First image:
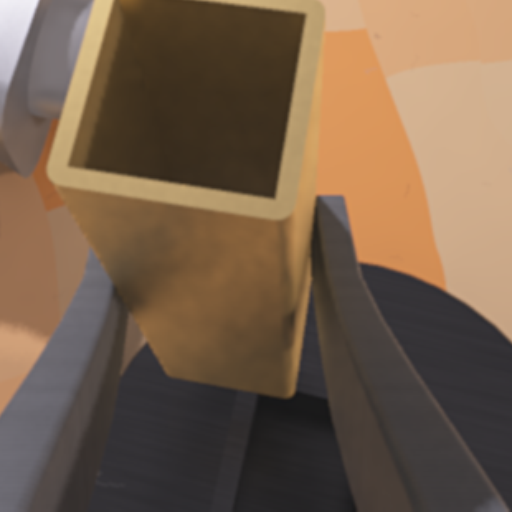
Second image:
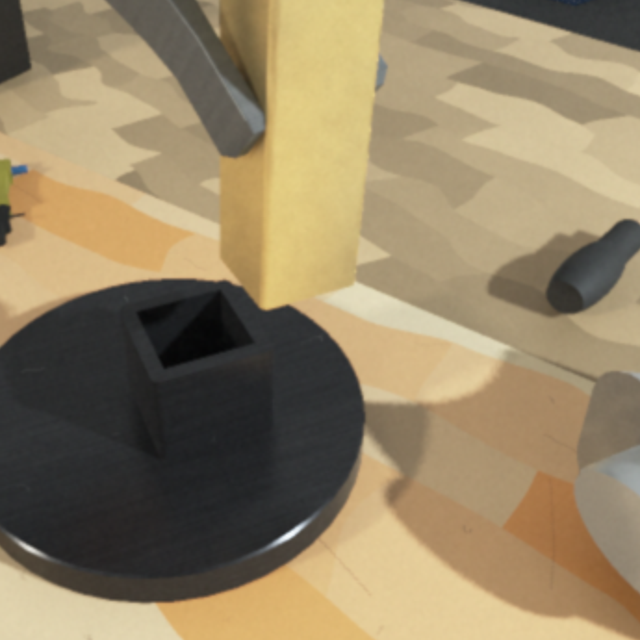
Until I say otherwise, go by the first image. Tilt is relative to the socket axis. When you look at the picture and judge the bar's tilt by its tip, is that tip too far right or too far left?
The tip is too far right.
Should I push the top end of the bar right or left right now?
Right
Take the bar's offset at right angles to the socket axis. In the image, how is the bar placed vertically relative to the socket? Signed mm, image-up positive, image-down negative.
+18.0 mm
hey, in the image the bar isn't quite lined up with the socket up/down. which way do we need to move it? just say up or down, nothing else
down
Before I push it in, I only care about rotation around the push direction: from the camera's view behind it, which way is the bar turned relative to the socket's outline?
Counterclockwise
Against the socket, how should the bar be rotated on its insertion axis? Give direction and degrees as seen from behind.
Clockwise 3°
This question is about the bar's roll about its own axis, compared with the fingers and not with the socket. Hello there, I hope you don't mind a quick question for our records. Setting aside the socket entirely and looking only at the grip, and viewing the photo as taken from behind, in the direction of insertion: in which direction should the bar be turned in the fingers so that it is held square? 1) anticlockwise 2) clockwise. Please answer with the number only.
1
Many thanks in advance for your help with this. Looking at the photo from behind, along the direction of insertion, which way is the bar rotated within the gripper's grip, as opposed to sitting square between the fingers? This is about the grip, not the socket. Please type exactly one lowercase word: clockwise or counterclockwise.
clockwise
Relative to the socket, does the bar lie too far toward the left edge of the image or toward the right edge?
It lies too far toward the left edge.
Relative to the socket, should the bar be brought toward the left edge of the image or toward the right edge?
It should be brought toward the right edge.
